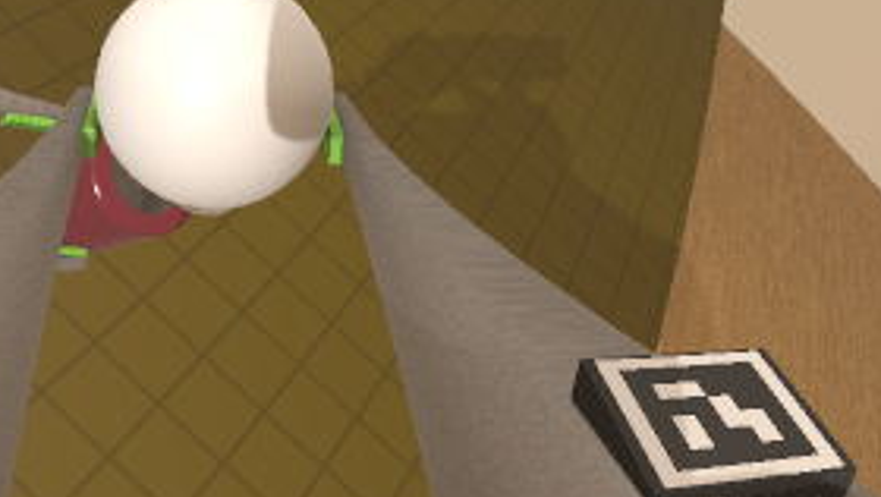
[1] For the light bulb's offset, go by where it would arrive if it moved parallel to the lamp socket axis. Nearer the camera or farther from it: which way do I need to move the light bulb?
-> Farther from it.

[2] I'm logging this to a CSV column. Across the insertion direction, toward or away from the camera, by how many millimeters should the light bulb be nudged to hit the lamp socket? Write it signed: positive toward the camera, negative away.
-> -5

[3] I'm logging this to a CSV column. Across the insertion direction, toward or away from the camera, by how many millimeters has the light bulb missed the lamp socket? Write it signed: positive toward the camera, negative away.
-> 5

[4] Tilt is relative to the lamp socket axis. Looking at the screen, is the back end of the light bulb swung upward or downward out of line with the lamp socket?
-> upward

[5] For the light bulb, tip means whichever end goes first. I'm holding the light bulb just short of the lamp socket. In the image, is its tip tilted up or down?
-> Down

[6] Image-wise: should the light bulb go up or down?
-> Up

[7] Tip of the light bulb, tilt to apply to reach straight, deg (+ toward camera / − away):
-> 29°

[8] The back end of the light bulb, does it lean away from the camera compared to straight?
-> No
